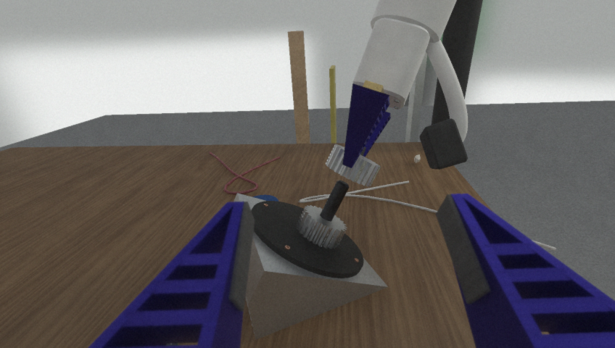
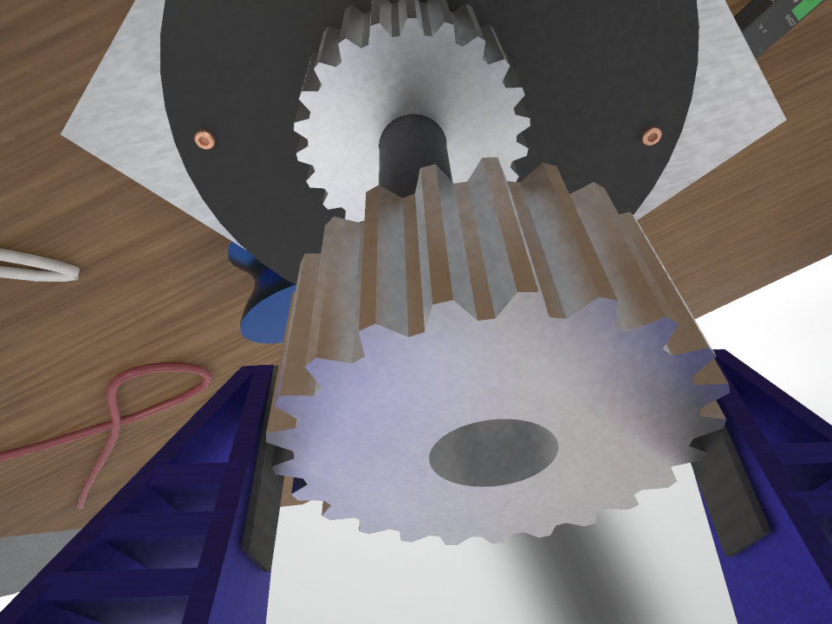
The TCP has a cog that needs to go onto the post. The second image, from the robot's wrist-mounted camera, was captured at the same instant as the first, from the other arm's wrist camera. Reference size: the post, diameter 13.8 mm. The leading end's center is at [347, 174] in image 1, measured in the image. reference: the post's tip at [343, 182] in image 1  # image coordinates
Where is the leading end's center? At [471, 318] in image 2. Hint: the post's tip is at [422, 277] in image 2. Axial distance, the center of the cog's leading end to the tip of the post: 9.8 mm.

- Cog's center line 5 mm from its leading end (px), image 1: [350, 170]
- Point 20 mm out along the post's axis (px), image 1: [353, 164]
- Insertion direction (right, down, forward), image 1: [-0.43, 0.88, 0.20]
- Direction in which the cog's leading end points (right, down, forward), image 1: [-0.43, 0.88, 0.20]
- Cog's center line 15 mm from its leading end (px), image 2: [485, 409]
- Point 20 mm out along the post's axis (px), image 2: [430, 382]
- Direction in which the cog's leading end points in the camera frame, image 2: [-0.04, -0.70, 0.71]
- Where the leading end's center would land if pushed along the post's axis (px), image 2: [463, 272]
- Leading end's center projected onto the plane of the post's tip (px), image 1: [343, 183]
